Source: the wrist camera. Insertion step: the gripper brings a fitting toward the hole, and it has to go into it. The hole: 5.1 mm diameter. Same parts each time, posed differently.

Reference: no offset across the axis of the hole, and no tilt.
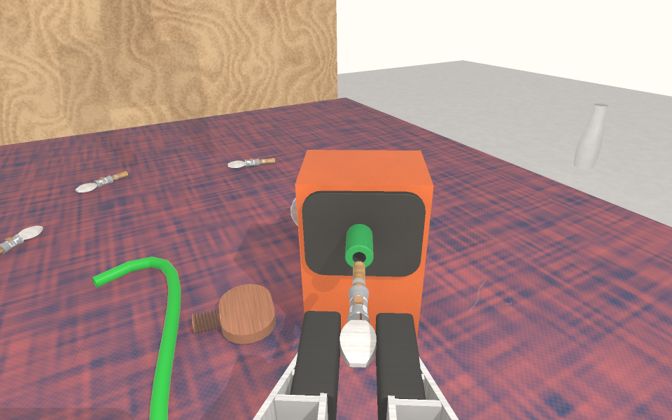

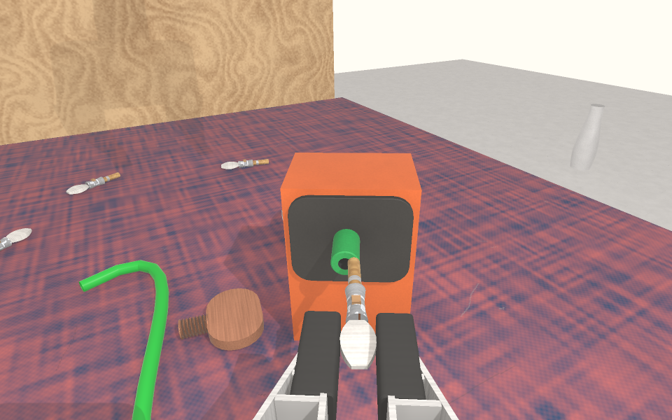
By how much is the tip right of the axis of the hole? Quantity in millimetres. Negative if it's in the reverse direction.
3.1

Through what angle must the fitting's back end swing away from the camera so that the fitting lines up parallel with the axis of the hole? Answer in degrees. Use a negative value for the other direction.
-3

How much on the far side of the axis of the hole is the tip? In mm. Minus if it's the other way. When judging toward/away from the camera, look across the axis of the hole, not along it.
-2.0

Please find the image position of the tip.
[353, 261]

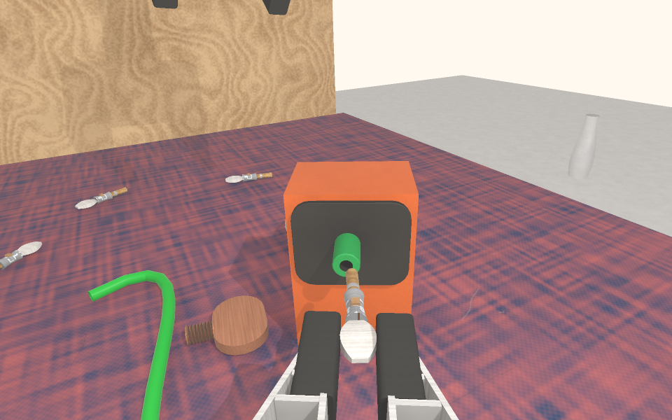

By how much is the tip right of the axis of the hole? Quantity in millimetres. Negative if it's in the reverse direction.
2.2

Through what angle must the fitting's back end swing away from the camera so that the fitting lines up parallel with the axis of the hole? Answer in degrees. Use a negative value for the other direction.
4

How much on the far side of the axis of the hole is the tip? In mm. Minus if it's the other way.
-0.8

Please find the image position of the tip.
[351, 273]

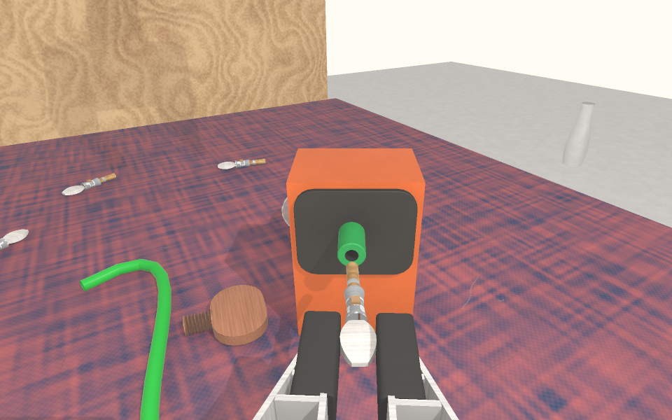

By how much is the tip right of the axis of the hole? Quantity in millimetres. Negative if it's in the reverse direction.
0.1

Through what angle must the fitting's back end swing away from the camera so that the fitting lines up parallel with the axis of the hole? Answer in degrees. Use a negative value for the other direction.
0

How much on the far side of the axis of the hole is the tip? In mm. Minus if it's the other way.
1.6

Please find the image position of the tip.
[352, 266]

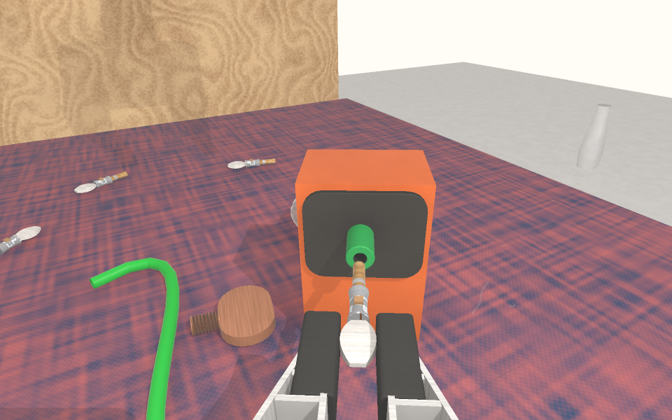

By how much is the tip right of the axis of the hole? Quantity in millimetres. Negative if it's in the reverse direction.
-0.4

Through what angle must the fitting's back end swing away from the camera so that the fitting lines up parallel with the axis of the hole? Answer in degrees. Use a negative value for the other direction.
0

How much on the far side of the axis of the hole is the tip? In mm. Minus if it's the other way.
1.4

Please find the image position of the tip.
[359, 265]
